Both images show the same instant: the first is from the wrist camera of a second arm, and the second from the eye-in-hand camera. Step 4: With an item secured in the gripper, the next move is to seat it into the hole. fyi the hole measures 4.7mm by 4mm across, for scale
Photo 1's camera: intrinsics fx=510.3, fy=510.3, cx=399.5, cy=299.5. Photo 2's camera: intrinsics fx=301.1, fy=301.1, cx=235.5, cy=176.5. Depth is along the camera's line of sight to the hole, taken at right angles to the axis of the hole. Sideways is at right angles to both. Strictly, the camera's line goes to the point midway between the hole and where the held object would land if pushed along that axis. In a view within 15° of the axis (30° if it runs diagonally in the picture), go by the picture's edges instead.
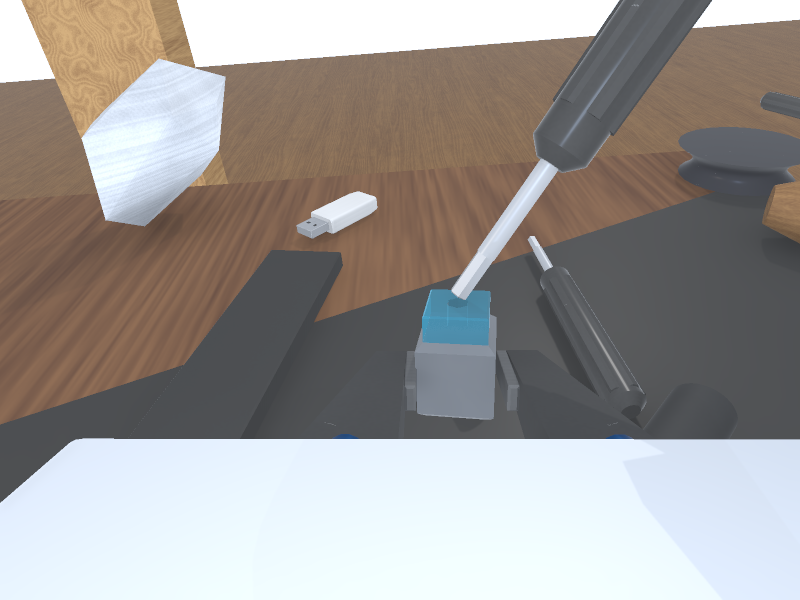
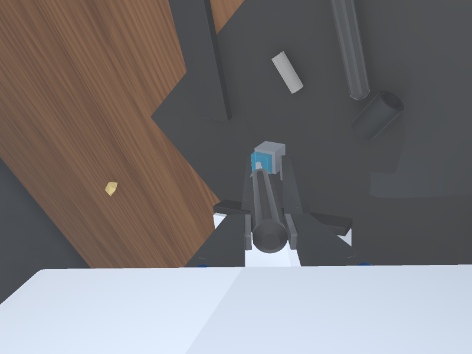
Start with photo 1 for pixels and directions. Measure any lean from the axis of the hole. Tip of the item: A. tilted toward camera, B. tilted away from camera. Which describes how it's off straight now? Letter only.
A

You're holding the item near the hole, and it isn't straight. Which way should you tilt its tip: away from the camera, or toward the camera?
away

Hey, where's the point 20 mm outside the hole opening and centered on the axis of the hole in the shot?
[457, 207]

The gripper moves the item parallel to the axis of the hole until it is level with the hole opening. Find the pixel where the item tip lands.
[457, 299]

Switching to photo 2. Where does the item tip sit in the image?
[258, 164]

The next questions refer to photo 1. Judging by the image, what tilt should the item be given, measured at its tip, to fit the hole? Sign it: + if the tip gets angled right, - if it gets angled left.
34°

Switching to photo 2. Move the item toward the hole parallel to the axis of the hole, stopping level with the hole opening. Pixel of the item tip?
[259, 163]

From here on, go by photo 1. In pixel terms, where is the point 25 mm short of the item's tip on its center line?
[530, 191]

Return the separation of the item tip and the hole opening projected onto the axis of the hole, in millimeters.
1

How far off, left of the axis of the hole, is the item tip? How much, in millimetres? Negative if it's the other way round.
0

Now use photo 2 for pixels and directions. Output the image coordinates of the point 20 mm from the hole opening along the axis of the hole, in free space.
[242, 178]

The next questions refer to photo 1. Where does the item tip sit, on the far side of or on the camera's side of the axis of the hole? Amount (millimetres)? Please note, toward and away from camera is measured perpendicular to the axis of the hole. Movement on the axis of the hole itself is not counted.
1 mm to the far side

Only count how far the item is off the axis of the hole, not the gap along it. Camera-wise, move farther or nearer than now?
Nearer

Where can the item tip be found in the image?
[457, 295]

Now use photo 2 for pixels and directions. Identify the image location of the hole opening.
[259, 165]

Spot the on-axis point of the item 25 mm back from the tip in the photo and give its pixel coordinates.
[259, 174]

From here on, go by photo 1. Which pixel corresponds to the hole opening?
[457, 302]

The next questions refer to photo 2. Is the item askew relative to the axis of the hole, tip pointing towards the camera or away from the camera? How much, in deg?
34 deg away

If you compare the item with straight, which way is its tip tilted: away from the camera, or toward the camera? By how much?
Away from the camera, 34 degrees
